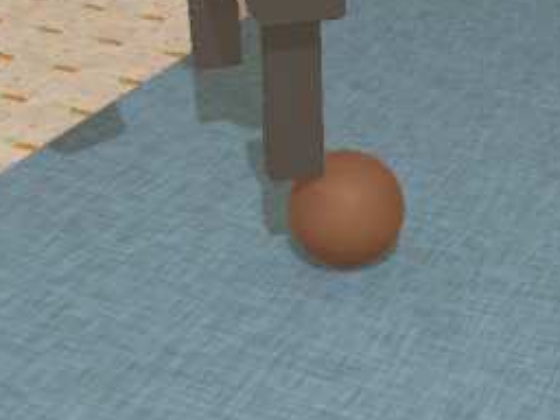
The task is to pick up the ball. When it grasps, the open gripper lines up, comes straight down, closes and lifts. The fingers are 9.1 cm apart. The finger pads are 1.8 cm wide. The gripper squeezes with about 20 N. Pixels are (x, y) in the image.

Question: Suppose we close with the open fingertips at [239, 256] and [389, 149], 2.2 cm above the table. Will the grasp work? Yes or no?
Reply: Yes
